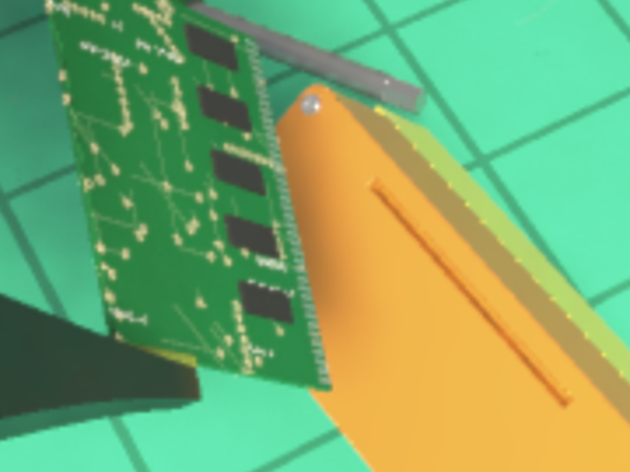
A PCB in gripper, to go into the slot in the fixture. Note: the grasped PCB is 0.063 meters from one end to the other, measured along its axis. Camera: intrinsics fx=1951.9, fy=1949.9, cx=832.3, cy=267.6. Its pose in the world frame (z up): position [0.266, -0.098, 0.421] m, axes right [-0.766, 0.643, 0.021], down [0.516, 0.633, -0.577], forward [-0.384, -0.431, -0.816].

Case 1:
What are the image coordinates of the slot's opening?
[465, 288]
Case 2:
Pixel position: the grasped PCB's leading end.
[290, 210]
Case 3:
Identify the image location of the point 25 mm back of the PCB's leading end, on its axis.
[211, 184]
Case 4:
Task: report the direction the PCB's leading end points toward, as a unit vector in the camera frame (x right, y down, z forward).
[0.35, 0.18, 0.92]
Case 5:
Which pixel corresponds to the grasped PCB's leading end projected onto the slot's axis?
[299, 227]
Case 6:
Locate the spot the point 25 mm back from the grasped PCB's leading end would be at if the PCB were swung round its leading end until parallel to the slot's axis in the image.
[208, 179]
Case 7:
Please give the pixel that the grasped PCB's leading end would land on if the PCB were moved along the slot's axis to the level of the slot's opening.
[456, 273]
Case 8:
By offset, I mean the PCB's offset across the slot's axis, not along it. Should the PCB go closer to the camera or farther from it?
Closer
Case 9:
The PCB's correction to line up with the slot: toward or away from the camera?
Toward
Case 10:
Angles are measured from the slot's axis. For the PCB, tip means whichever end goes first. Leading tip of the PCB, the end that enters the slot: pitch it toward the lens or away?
Toward the lens
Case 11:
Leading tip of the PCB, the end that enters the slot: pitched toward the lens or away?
Away
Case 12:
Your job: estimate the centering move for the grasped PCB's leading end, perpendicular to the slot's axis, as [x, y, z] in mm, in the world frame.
[0.6, 4.5, -0.4]
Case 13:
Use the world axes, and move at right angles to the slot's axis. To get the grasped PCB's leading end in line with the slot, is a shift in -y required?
No
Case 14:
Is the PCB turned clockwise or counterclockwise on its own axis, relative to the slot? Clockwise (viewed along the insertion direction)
Clockwise
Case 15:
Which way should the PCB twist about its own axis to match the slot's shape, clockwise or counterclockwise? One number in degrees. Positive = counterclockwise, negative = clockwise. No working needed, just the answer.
27.7
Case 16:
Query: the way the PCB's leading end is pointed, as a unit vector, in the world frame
[-0.53, -0.05, -0.85]
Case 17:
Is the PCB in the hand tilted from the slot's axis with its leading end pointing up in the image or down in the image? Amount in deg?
1.4 degrees up
